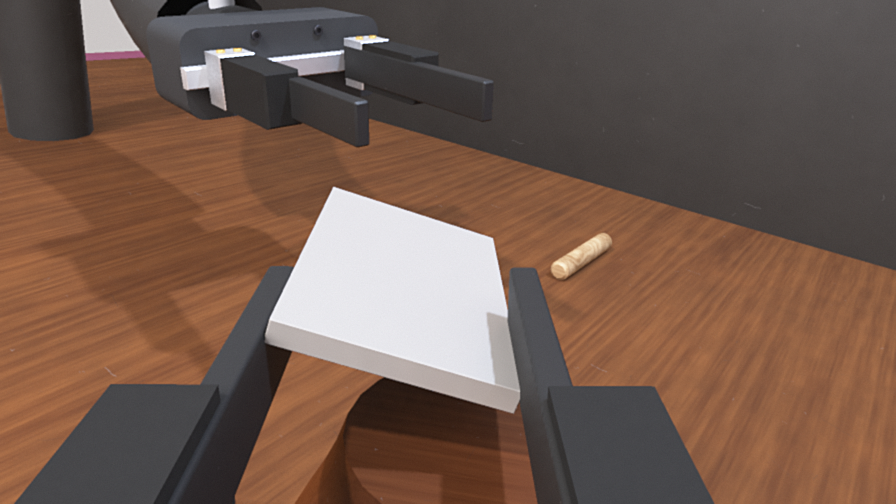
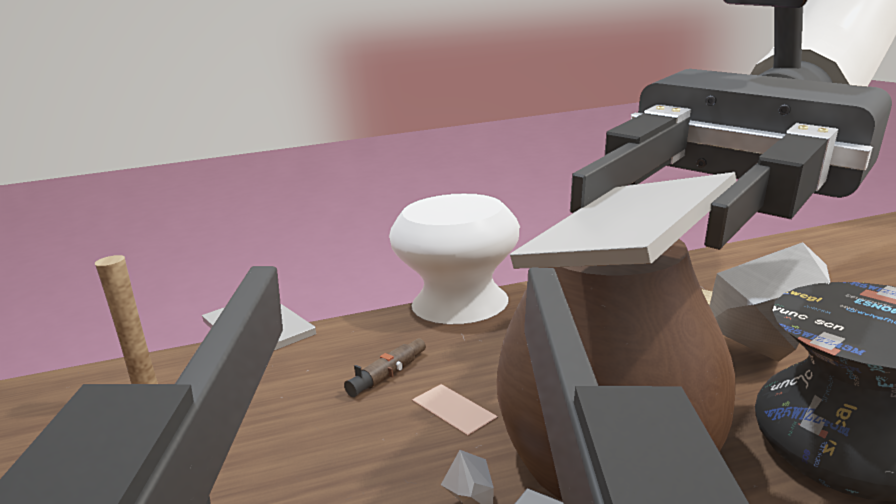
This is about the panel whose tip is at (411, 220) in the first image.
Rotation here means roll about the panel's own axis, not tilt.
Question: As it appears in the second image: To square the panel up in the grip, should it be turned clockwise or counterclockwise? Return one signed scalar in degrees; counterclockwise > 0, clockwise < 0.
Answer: -19
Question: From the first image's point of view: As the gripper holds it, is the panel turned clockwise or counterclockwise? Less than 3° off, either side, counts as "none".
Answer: Clockwise
